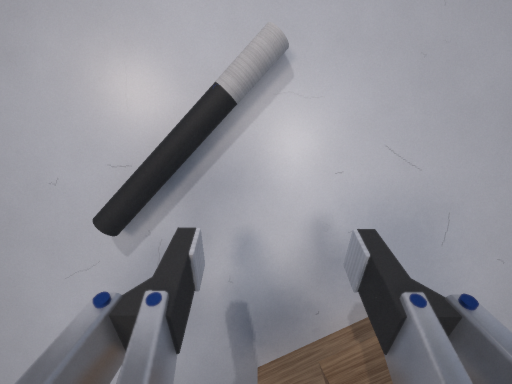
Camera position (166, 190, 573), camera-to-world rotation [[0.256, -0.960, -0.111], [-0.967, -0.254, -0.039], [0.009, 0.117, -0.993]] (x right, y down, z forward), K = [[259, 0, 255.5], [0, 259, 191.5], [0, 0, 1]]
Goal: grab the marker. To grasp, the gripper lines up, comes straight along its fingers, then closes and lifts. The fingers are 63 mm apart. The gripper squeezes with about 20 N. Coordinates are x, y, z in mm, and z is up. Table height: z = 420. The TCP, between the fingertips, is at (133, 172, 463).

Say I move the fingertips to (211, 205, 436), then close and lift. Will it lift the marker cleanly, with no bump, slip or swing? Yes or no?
No
